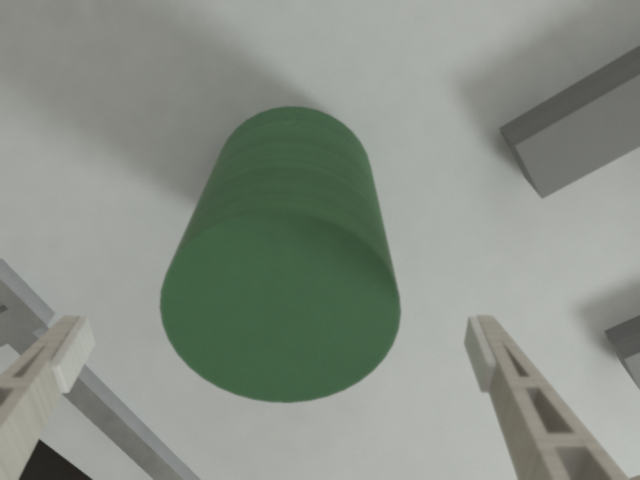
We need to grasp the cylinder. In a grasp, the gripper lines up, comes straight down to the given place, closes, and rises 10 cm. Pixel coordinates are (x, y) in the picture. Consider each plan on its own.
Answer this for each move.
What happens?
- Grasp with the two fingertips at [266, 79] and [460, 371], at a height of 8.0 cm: A finger catches its edge, and pushes it aside.
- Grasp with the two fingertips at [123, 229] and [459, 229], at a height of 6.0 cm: It's held firmly, and lifts cleanly.
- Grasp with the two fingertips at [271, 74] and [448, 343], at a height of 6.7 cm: It slips out as the fingers close.
